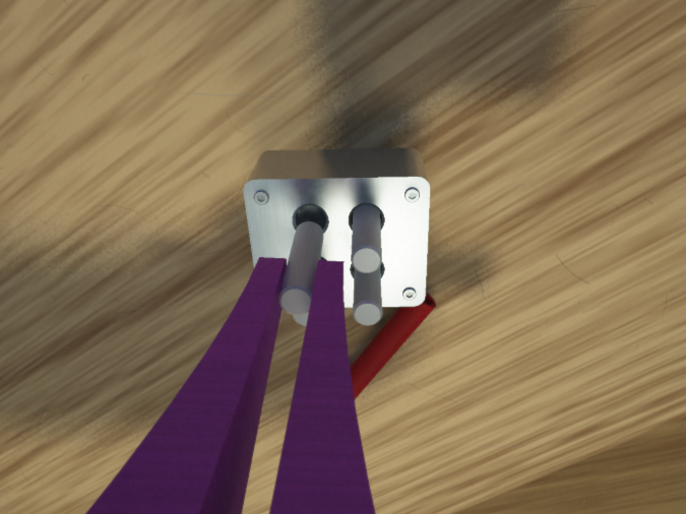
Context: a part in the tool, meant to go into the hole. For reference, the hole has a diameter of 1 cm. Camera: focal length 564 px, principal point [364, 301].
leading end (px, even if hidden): [309, 233]
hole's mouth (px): [310, 221]
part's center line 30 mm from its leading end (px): [299, 282]
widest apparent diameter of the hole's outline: 32 px
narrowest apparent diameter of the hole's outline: 29 px
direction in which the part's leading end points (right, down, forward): [0.00, -0.53, 0.85]
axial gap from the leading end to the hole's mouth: 7.3 mm
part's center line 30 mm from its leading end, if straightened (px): [299, 282]
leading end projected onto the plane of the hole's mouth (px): [311, 224]
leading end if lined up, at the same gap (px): [308, 230]

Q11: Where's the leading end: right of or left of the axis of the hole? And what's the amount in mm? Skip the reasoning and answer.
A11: right, 0.5 mm

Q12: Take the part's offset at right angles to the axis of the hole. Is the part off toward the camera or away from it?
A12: away

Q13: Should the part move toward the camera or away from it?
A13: toward
